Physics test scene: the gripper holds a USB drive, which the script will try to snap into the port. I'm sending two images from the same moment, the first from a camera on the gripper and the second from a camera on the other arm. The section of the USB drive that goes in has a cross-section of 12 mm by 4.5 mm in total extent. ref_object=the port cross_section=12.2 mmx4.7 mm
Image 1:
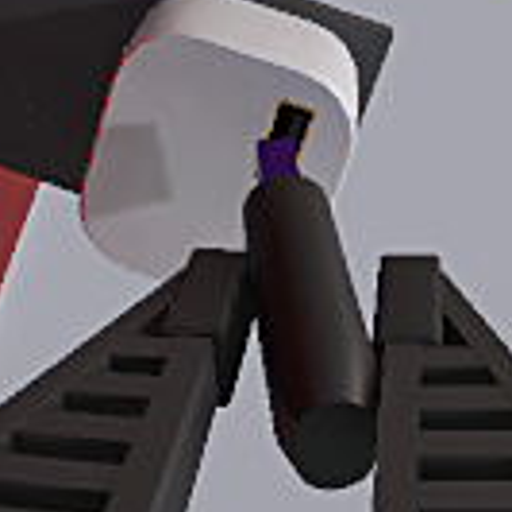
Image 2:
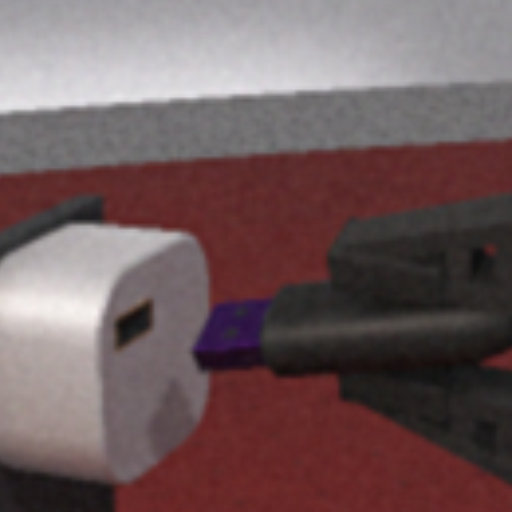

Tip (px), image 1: (275, 179)
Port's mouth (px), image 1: (283, 145)
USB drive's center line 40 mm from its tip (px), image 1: (321, 385)
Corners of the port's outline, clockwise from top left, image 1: (281, 101), (313, 111), (285, 187), (254, 177)
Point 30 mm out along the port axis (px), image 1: (266, 252)
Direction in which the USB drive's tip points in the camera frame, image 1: [-0.18, -0.36, 0.91]
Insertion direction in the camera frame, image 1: [0.00, -0.29, 0.96]
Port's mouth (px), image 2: (133, 324)
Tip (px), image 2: (206, 337)
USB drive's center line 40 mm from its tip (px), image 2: (459, 316)
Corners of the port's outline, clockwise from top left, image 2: (114, 320), (151, 299), (152, 327), (115, 350)
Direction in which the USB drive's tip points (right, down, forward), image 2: [-0.89, 0.04, 0.45]
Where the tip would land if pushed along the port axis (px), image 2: (131, 328)
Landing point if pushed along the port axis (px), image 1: (281, 139)
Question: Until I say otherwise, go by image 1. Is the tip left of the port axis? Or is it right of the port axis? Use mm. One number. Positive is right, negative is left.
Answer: -0.4
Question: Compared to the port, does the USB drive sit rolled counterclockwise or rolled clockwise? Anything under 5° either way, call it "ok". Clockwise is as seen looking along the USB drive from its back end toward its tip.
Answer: Counterclockwise
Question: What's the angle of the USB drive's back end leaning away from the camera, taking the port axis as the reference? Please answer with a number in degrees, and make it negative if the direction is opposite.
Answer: 3
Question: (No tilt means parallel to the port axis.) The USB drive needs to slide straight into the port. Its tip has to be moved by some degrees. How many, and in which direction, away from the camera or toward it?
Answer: 3 degrees, away from the camera.
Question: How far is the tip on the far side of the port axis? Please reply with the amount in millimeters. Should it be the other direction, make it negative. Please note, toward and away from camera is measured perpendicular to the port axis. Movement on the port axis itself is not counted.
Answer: -0.8
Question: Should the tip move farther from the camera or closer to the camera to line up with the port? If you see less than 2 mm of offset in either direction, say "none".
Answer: none
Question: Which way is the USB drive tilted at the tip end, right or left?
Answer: Left
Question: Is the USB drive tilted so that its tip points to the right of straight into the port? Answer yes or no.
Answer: no
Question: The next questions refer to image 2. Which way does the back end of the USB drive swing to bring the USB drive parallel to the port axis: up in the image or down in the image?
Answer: Down
